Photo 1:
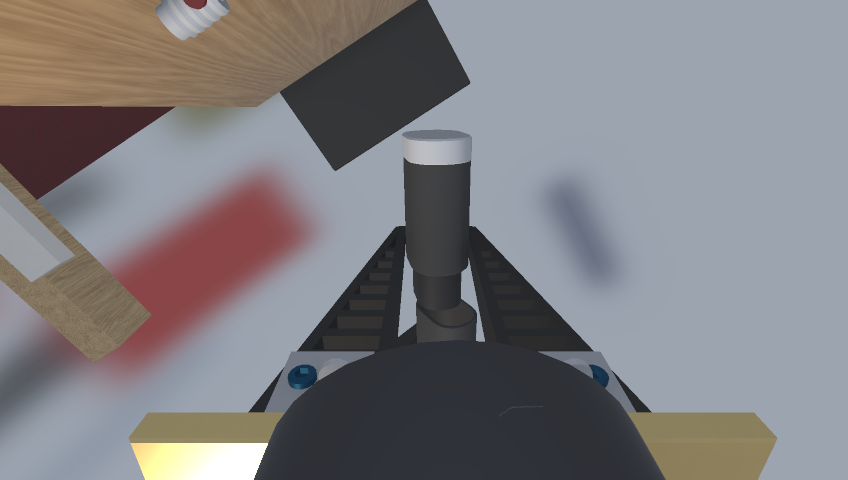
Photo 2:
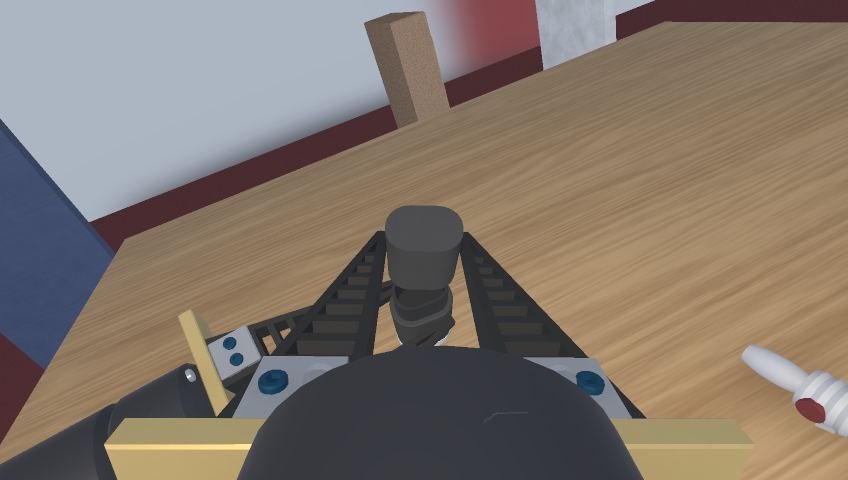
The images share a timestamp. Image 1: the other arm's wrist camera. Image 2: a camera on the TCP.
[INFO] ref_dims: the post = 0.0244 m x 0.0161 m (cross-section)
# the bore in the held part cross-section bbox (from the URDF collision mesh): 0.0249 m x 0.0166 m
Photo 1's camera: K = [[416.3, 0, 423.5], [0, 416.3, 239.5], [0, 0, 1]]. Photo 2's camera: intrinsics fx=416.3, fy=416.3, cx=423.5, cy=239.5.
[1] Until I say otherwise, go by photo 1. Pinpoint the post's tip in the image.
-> (436, 294)
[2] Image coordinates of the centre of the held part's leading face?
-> (445, 307)
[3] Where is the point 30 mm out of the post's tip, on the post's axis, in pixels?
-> (436, 359)
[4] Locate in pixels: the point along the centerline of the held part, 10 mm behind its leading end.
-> (445, 328)
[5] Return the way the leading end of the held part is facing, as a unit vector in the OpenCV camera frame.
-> [-0.01, -0.91, -0.42]
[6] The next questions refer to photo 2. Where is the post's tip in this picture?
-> (420, 288)
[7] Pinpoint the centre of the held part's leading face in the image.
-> (421, 268)
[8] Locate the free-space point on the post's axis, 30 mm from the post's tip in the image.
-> (417, 255)
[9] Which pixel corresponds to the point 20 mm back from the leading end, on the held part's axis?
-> (423, 243)
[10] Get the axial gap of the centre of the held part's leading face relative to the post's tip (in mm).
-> 7.9
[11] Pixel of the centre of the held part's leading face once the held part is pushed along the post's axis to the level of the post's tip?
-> (422, 276)
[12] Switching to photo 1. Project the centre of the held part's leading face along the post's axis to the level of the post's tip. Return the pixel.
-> (445, 290)
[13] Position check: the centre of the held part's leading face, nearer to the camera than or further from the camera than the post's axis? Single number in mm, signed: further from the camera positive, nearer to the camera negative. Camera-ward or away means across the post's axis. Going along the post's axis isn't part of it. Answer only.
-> 3.7
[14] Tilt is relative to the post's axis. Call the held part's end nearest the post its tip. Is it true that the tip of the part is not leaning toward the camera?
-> No
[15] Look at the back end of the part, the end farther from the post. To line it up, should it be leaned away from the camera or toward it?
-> Toward it
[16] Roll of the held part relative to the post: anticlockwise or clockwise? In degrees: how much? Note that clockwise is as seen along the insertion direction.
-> 21° clockwise
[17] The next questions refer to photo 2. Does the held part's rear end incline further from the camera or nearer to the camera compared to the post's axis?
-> further
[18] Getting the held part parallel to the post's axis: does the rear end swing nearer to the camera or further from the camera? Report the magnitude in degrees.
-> 2° nearer
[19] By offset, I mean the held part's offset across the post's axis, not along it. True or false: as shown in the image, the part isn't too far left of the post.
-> True
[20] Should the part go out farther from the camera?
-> No
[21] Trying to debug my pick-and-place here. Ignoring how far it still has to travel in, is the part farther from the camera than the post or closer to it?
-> Farther
